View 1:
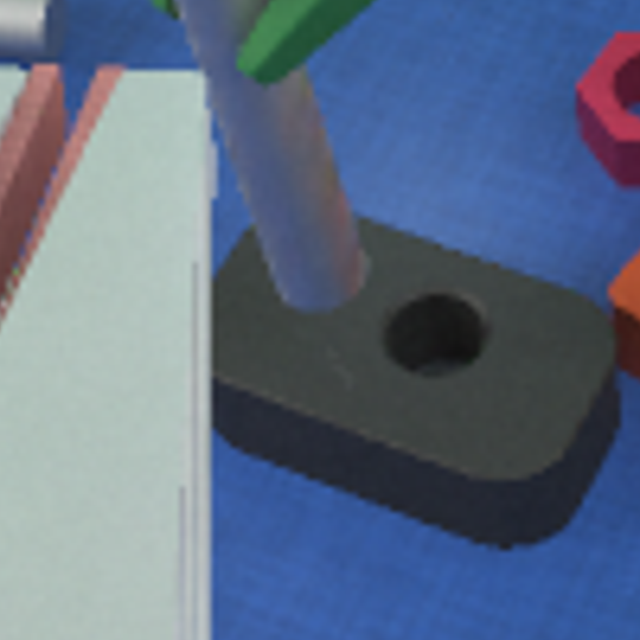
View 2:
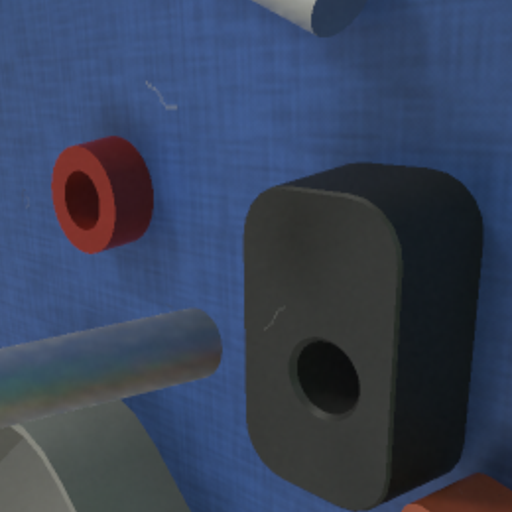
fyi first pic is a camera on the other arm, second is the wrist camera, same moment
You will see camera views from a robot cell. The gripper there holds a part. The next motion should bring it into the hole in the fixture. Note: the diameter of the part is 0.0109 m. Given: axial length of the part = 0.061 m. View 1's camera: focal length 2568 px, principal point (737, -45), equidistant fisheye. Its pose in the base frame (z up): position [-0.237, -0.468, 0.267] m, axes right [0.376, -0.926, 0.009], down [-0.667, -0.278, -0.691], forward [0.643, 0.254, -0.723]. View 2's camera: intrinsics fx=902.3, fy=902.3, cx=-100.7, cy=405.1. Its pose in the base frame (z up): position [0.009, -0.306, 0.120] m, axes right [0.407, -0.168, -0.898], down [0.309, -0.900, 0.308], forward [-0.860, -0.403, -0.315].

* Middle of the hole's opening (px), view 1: (435, 330)
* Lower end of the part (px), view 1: (321, 274)
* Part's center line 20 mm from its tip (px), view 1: (282, 158)
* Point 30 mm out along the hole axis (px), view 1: (413, 173)
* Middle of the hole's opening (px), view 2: (322, 379)
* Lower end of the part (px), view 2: (196, 343)
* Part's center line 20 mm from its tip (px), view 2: (86, 368)
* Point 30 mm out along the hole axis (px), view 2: (166, 442)
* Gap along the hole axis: 16.8 mm
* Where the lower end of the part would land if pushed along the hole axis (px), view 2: (281, 312)
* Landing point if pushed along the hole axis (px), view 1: (337, 358)

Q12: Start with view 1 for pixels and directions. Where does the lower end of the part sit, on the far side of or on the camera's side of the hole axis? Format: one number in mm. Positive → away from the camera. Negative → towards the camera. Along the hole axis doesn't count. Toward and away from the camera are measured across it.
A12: -1.7

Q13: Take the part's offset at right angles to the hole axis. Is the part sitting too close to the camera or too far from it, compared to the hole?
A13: Too close

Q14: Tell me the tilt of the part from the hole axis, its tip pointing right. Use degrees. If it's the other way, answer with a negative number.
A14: 5

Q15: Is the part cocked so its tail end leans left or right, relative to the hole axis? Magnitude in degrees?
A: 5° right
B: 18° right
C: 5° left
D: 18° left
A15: C

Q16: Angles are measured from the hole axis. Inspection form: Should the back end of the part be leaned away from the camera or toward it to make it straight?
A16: The back end should be leaned 3° toward the camera.

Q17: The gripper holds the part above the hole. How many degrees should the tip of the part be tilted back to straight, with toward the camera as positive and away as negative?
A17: -3°

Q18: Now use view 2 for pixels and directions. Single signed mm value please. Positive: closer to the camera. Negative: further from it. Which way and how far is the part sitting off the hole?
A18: -2.5
